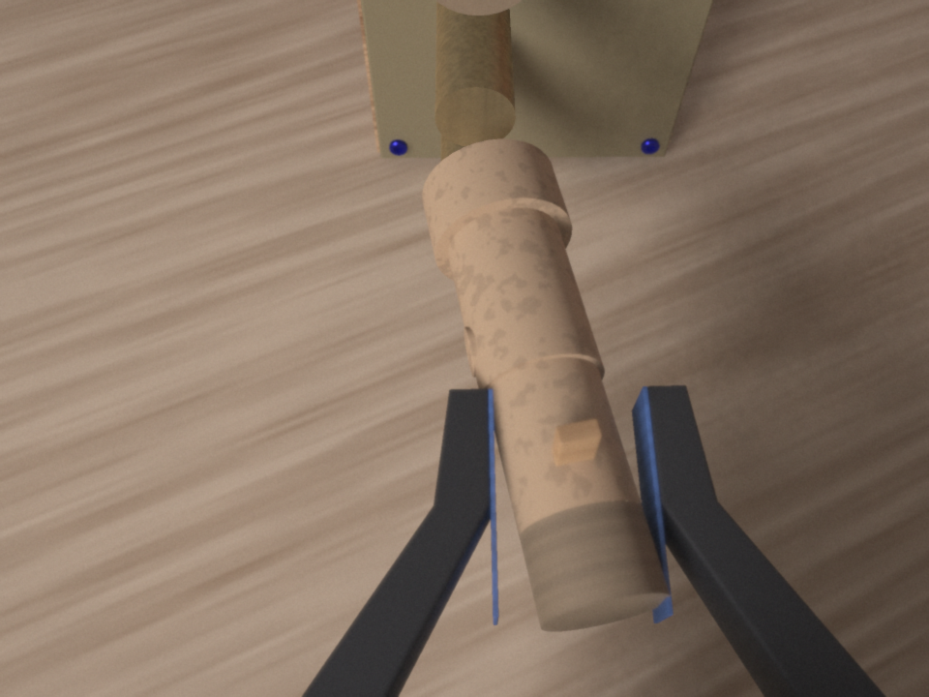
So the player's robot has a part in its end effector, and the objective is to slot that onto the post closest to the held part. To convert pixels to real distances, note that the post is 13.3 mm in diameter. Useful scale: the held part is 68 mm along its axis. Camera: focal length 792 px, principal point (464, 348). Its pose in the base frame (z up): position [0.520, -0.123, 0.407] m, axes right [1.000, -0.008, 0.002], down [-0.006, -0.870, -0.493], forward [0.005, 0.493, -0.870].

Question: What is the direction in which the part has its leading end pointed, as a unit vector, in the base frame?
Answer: [-0.19, 0.98, -0.01]
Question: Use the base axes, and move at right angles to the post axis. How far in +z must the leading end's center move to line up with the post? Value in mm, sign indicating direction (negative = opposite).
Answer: 4.4
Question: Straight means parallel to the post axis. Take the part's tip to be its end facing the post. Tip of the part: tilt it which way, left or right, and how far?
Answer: 10.7° to the right
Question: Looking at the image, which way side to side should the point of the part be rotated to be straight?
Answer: Right
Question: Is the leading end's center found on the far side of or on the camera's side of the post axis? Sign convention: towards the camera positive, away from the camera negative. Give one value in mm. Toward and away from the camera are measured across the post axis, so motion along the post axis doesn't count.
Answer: -4.5
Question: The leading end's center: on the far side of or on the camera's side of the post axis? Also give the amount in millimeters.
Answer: far side, 4.5 mm
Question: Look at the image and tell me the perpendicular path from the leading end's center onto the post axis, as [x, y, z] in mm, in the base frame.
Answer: [-1.9, 0.0, 4.4]
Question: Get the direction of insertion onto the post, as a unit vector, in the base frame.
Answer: [0.00, 1.00, 0.00]
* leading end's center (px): (487, 187)
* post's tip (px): (475, 118)
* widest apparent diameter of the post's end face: 80 px
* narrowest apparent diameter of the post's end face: 60 px
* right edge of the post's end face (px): (515, 117)
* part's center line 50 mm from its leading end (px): (566, 471)
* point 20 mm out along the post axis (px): (477, 214)
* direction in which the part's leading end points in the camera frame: [-0.19, -0.85, 0.49]
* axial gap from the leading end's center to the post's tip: 10.9 mm
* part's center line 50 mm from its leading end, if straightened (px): (496, 479)
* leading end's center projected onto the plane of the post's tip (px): (486, 137)
